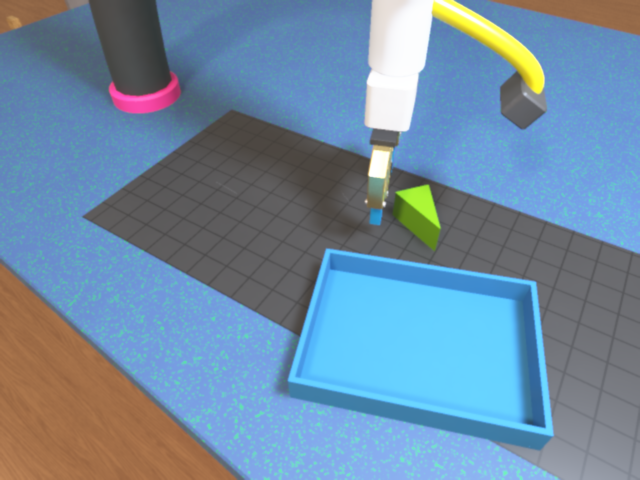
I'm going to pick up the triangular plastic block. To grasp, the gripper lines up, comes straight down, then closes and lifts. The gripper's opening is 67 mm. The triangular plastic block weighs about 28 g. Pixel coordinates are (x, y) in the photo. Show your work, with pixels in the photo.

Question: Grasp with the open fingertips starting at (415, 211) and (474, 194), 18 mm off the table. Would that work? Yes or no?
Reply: Way in: a finger hits the triangular plastic block at (418, 204).
Answer: No
